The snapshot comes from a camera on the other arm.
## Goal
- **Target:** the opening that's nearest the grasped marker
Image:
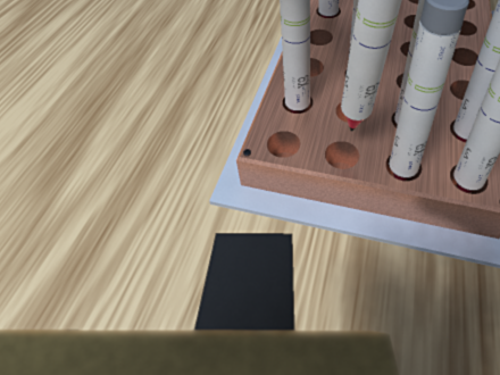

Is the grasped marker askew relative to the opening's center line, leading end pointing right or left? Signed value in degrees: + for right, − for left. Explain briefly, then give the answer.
Leading end at (351, 130)
50 mm back along its center line: (363, 75)
If it were straight, that would be at (358, 65)
The difference has a component of 5.7 px right
At about 2.05 px/mm, that's 5.7 / 2.05 = 2.8 mm
Its upper end leans asin(2.8 / 50) = 3° that way, so its leading end points left
Answer: -3
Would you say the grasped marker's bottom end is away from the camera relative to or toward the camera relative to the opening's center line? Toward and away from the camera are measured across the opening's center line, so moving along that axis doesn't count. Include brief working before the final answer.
Leading end at (351, 130), opening at (342, 154)
Gap along the axis ≈ 16.9 mm
Pushed straight in, it lands at (349, 148)
Its miss has a component of 7.4 px away from the camera
Scale that way ≈ 1.33 px/mm
Offset = 7.4 / 1.33 = 5.6 mm
Answer: Away
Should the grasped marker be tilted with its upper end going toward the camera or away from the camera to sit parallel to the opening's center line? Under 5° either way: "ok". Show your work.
If it were straight, the grasped marker would be seen about 40° from end-on
It's seen about 33° from end-on
Its upper end leans 40 - 33 = 7° toward the camera, so its leading end points away from the camera
Answer: Away
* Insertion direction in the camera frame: [0.03, 0.71, 0.70]
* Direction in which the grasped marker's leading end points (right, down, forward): [-0.01, 0.60, 0.80]
